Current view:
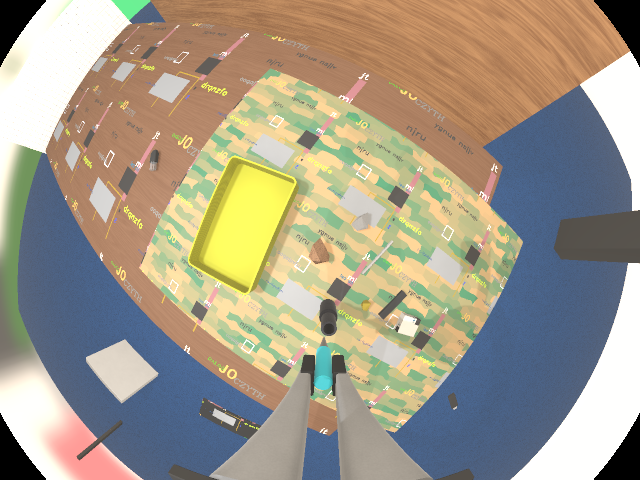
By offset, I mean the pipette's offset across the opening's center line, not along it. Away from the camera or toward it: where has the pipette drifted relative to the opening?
Away from it
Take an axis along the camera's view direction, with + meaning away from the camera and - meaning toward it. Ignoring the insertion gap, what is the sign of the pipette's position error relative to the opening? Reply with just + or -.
+
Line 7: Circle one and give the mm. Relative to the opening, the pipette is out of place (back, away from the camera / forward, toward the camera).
Back, away from the camera, 5.9 mm
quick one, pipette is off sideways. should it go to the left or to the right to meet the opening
to the right
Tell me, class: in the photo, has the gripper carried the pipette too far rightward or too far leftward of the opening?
It has carried it too far leftward.
